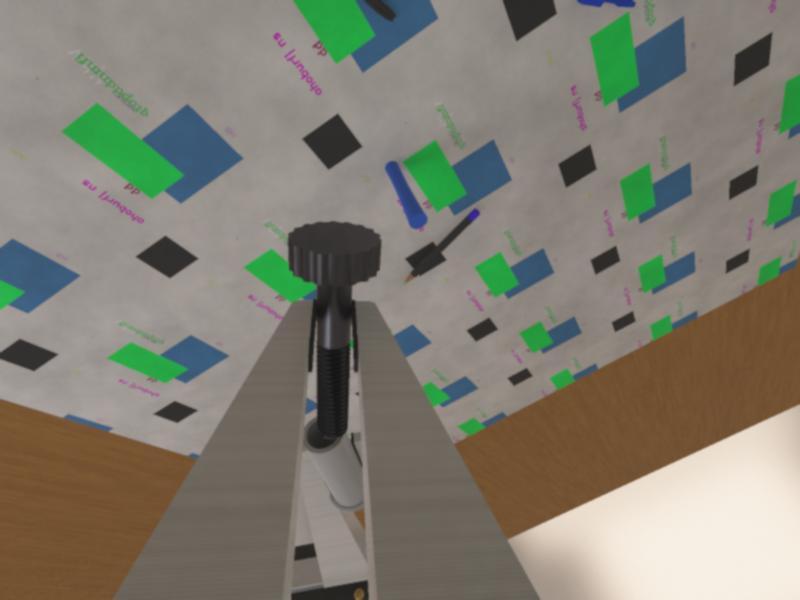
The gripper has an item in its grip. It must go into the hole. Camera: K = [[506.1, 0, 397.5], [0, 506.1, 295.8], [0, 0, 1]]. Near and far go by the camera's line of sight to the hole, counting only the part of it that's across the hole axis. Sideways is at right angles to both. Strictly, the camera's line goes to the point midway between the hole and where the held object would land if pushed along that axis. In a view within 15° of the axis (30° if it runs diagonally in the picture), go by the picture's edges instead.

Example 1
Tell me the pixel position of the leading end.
[332, 428]

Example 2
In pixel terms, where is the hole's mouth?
[322, 433]

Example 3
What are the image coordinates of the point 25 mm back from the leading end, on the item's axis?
[333, 363]

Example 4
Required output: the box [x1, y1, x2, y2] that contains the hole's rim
[306, 418, 339, 448]

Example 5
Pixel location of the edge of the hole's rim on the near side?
[329, 446]

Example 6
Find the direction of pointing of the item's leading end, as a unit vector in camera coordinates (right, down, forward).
[-0.07, 0.88, 0.46]

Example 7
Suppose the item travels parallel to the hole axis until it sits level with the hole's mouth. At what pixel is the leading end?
[333, 431]

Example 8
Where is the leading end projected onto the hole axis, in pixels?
[321, 430]

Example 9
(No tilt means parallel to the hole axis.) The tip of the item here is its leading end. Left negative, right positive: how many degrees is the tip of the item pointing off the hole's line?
-19°

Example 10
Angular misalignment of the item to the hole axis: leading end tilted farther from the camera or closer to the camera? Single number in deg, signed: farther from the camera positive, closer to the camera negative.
-10

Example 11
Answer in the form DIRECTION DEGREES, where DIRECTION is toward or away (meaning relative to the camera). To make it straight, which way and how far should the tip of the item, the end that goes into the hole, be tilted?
away 10

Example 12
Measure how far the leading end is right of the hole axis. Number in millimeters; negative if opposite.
3.3

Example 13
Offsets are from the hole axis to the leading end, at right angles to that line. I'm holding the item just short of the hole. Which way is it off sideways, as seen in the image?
Right.
